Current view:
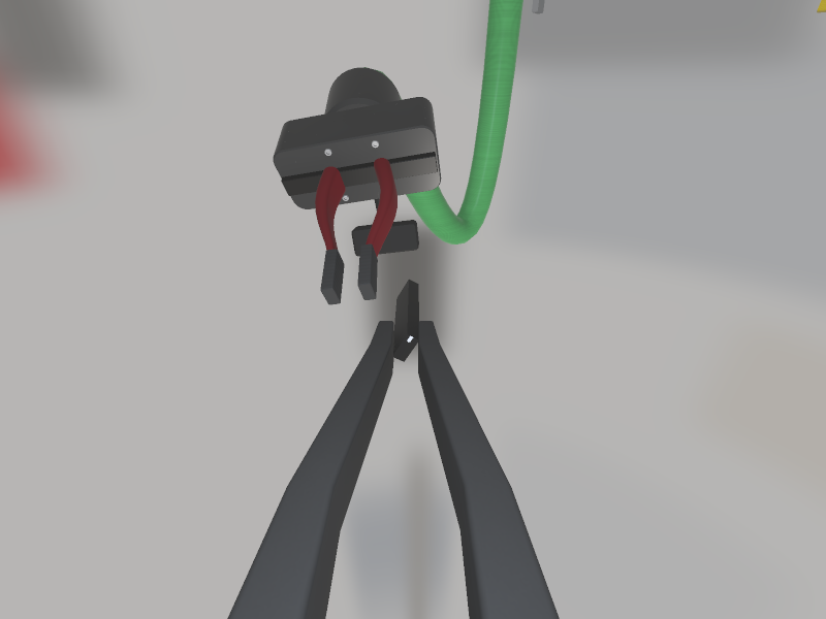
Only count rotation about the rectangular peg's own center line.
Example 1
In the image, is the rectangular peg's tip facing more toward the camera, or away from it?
Away

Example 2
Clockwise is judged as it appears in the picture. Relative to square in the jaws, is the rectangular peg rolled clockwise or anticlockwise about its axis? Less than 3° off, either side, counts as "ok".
Clockwise
